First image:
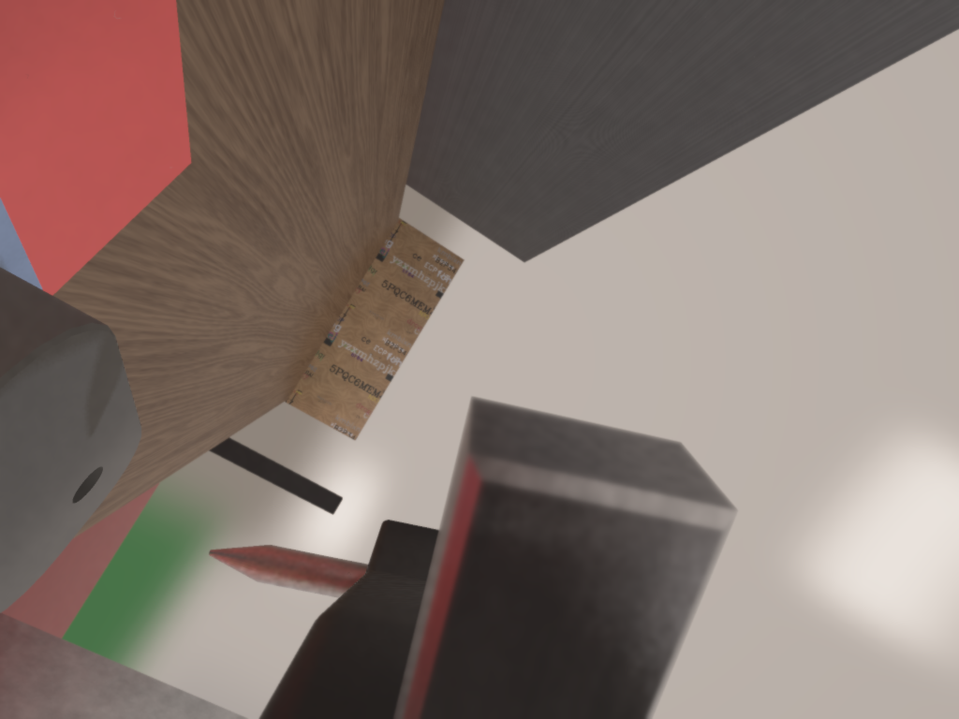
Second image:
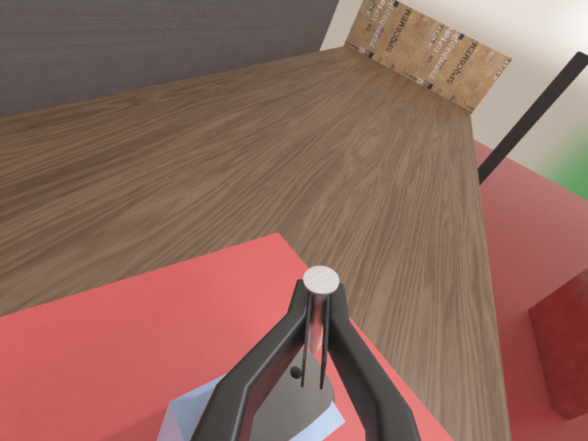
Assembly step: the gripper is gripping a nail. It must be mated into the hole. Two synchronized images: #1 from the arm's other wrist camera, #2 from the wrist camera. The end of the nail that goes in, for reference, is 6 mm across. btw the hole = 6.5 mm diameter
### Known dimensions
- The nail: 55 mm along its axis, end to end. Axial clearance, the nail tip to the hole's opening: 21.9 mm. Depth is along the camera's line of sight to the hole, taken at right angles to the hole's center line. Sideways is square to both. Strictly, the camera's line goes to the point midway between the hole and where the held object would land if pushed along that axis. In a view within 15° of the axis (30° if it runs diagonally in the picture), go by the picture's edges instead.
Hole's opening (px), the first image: (88,484)
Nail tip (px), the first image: (210,552)
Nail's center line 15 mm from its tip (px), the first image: (299,570)
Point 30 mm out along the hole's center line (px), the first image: (258,567)
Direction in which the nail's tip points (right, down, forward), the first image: [-0.97, -0.22, -0.06]
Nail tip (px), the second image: (313,354)
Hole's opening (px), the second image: (295,372)
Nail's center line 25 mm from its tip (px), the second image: (316,325)
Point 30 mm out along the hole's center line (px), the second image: (319,343)
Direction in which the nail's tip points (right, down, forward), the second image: [-0.02, 0.77, 0.64]
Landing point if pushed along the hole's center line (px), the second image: (296,375)
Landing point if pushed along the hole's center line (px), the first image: (81,490)
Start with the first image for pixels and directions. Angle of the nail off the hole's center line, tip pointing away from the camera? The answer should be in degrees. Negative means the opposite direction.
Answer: 15
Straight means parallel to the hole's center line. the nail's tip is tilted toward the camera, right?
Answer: no
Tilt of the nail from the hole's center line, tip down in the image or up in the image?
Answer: Down
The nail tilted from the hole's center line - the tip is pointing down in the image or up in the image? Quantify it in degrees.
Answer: 13 degrees down
